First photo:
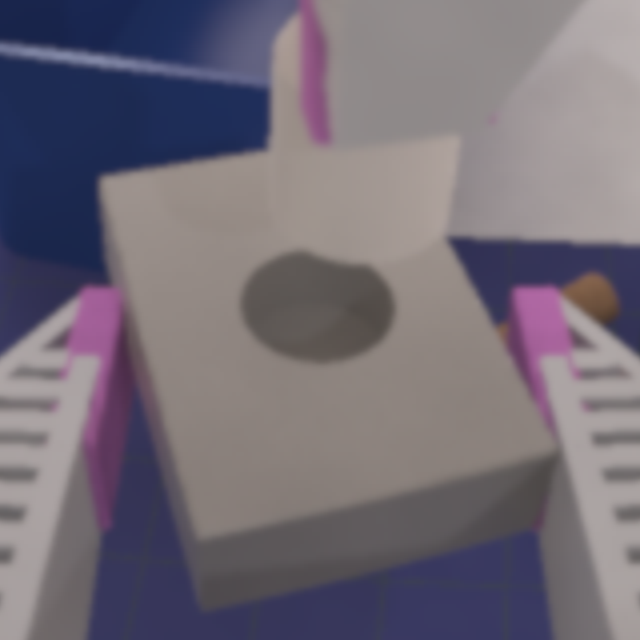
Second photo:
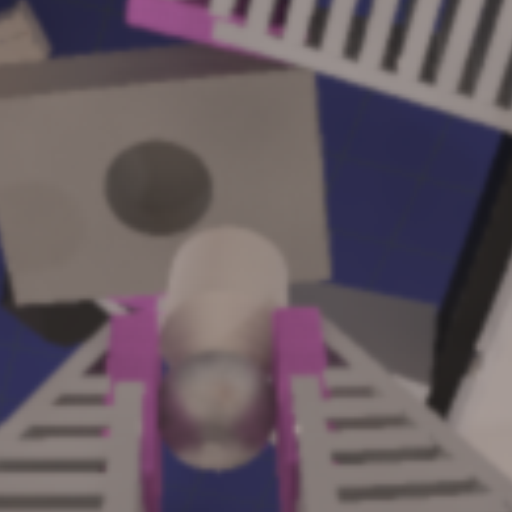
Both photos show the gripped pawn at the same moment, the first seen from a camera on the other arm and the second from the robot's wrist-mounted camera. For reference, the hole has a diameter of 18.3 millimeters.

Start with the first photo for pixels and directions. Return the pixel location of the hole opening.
(318,303)

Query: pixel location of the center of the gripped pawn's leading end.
(359,206)

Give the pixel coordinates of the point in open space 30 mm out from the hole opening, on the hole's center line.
(333,100)

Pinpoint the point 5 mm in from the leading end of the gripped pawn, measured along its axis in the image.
(362,165)

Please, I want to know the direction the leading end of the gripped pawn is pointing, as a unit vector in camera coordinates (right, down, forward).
[-0.05, 0.79, 0.61]

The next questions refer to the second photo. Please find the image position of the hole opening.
(158,189)

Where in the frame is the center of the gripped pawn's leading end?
(229,275)

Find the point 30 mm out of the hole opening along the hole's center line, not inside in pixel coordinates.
(144,288)

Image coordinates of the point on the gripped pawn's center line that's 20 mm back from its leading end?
(221,356)

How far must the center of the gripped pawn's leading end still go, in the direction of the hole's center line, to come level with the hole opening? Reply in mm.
26.5 mm

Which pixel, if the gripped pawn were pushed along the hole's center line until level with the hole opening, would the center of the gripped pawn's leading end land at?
(231,188)

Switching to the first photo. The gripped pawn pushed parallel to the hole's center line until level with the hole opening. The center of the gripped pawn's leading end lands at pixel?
(341,383)

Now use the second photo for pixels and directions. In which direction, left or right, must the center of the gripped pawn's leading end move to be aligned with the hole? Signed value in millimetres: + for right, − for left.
-12.2

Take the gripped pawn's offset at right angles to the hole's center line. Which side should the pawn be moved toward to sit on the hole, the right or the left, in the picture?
left

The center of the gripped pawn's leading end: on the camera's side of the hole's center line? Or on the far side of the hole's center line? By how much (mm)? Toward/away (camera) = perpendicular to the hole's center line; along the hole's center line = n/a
1.2 mm to the camera's side
